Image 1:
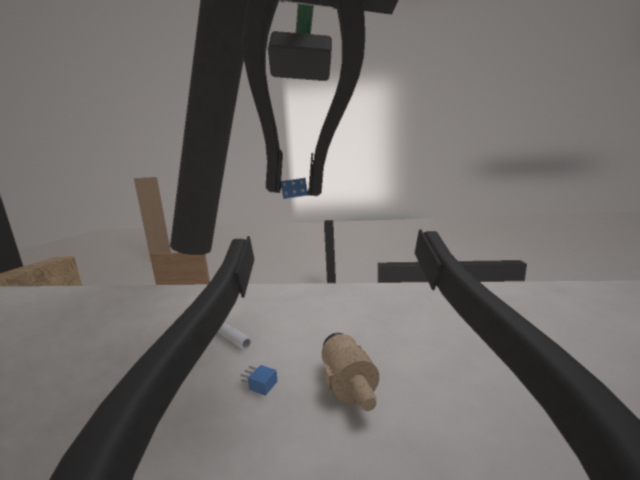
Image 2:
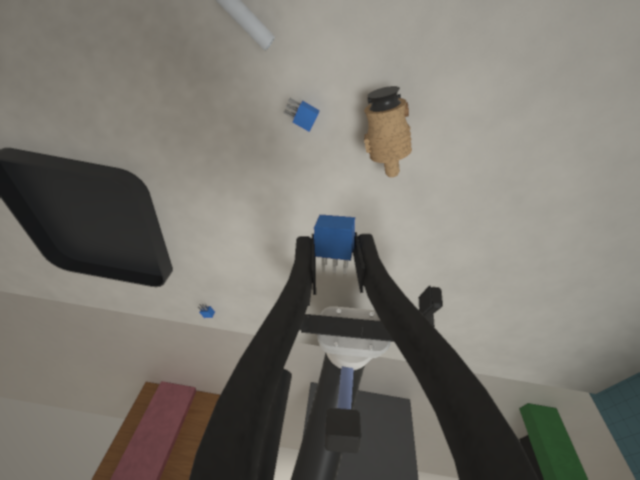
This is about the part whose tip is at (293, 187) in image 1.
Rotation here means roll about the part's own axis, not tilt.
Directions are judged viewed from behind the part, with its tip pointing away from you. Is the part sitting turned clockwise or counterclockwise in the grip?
Clockwise
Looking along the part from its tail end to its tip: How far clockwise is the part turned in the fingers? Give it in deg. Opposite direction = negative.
13
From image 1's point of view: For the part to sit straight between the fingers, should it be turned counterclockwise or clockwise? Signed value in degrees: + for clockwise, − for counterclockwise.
13
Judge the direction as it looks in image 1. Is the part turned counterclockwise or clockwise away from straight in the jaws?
Counterclockwise
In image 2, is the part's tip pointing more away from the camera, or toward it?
Away
